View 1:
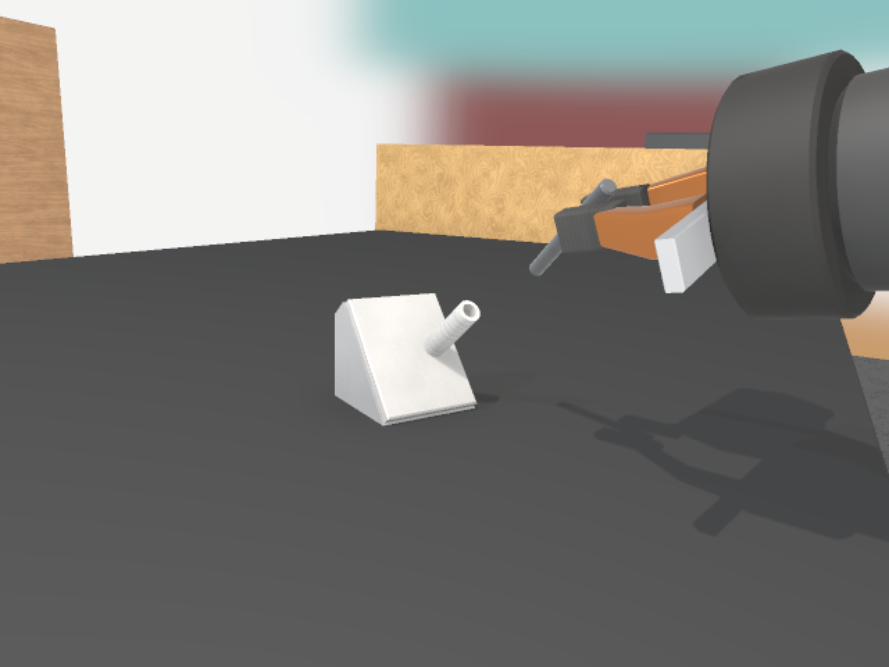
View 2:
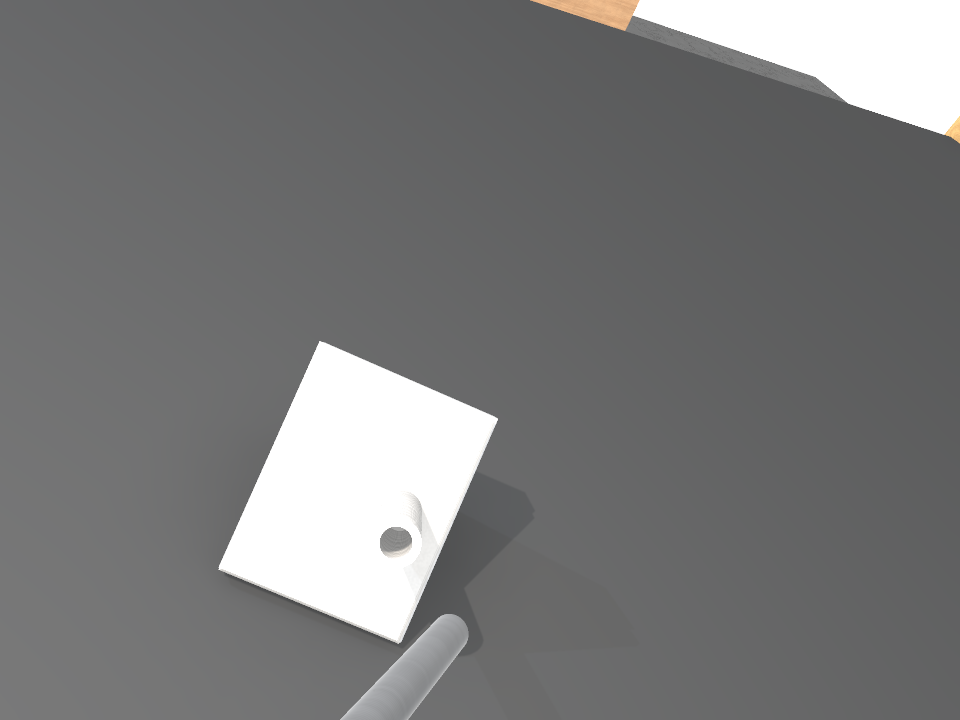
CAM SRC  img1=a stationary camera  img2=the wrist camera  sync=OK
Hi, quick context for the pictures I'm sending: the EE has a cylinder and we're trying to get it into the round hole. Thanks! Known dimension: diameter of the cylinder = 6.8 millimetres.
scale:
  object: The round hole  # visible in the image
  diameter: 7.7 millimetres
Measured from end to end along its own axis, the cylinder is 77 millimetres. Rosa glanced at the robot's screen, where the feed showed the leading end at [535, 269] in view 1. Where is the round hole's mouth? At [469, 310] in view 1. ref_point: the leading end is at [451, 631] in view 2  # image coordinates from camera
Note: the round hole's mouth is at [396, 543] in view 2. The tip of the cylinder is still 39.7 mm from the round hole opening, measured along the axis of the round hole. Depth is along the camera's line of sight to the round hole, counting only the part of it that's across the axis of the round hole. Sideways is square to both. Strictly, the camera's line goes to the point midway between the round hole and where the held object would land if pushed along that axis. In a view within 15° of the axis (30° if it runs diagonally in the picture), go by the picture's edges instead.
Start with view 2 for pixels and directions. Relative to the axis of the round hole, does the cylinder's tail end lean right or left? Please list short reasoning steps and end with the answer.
Leading end at [451, 631]
30 mm back along its center line: [393, 699]
If it were straight, that would be at [459, 703]
The difference has a component of 66.2 px left
At about 7.04 px/mm, that's 66.2 / 7.04 = 9.4 mm
Its tail end leans asin(9.4 / 30) = 18° that way, so its leading end points right
Final answer: Left
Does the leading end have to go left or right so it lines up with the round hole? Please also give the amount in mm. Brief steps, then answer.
Leading end at [451, 631], round hole at [396, 543]
Gap along the axis ≈ 39.7 mm
Pushed straight in, it lands at [445, 572]
Its miss has a component of 49.6 px right
Scale that way ≈ 4.3 px/mm
Offset = 49.6 / 4.3 = 11.5 mm
Final answer: Left, 11.5 mm
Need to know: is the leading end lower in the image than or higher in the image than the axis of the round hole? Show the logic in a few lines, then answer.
Leading end at [451, 631], round hole at [396, 543]
Gap along the axis ≈ 39.7 mm
Pushed straight in, it lands at [445, 572]
Its miss has a component of 30.9 px down in the image
Scale that way ≈ 4.31 px/mm
Offset = 30.9 / 4.31 = 7.2 mm
Final answer: Lower
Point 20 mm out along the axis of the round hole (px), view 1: [489, 289]
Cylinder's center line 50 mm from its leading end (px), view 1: [579, 219]
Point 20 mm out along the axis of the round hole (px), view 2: [392, 565]
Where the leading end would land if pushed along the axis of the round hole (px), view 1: [492, 311]
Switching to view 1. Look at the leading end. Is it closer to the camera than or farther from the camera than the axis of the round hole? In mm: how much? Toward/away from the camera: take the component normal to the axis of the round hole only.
Farther, 10.6 mm
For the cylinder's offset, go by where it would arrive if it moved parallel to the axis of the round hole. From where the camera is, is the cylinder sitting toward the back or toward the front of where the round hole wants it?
back
